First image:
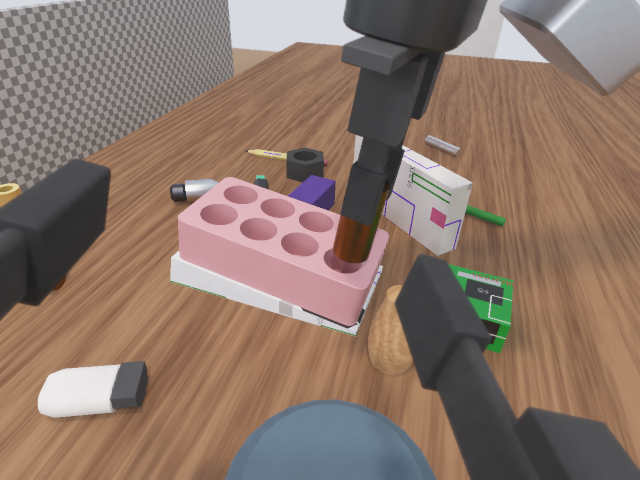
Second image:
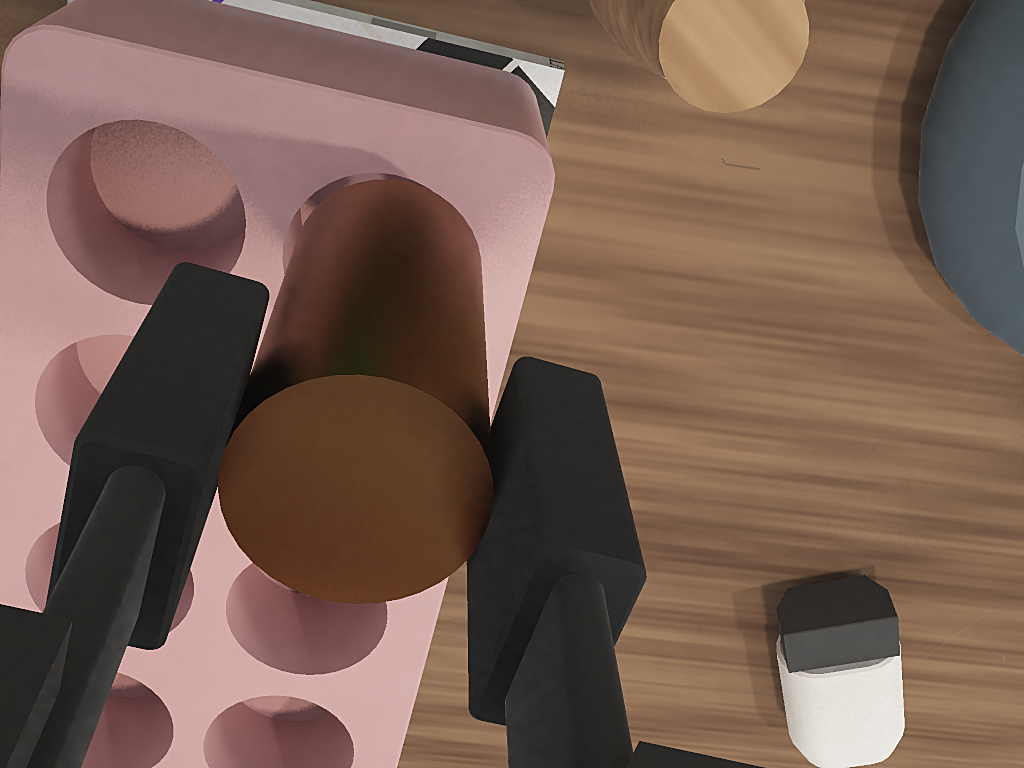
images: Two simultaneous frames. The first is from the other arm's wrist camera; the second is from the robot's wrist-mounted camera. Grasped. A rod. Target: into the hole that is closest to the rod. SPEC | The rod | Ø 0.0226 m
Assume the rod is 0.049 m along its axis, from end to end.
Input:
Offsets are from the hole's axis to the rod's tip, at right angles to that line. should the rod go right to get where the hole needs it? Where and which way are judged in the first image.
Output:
no

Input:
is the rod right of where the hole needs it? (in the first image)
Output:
yes

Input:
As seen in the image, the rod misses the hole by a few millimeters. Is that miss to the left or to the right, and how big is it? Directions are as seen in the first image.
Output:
To the right, 3.4 mm

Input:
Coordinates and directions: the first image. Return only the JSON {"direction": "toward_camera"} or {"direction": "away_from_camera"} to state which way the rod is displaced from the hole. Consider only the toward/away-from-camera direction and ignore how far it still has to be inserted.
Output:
{"direction": "toward_camera"}

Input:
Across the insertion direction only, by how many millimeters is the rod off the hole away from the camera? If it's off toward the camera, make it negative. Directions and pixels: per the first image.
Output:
-1.6 mm

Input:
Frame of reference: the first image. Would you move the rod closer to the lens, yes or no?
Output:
No
